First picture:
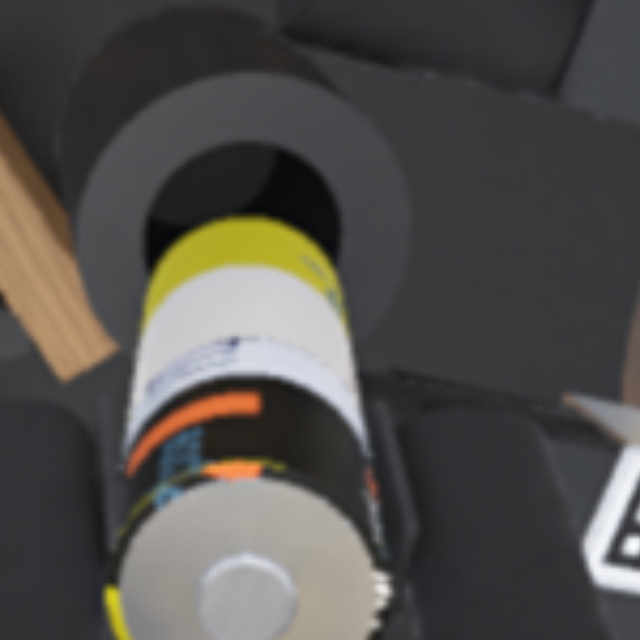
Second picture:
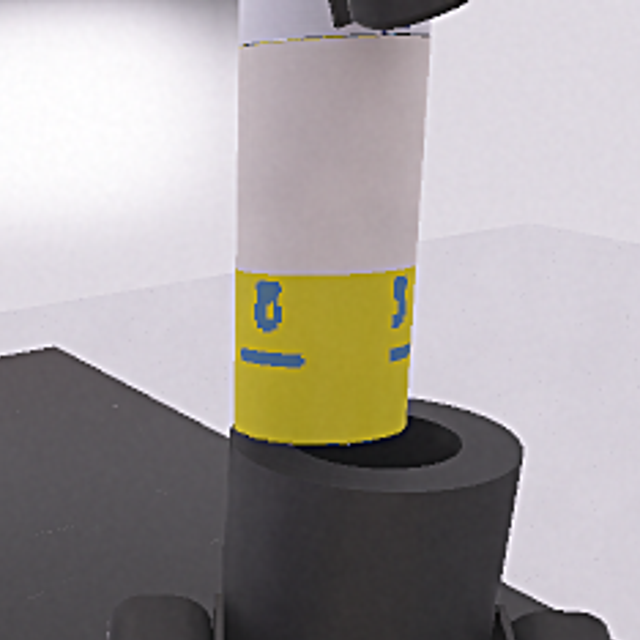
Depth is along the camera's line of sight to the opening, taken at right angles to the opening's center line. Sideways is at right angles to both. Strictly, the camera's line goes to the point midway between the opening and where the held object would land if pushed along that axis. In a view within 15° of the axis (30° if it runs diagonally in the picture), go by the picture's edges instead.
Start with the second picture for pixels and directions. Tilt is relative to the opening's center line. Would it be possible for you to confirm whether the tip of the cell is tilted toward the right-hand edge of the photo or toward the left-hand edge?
It is tilted toward the right-hand edge.

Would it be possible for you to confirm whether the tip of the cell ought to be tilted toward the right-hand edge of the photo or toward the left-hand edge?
It ought to be tilted toward the left-hand edge.

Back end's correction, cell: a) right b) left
a

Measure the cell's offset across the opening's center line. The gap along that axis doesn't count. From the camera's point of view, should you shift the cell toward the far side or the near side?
The far side

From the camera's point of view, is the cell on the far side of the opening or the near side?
The near side

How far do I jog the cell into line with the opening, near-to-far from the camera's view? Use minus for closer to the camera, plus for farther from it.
+2.8 mm

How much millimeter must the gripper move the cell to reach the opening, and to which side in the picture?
6.0 mm to the right

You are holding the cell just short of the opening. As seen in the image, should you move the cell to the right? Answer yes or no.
Yes

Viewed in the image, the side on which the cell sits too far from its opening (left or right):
Left

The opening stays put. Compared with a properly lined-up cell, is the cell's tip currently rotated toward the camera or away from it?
The tip is rotated 6° toward the camera.

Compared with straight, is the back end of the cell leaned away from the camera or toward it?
Away from the camera
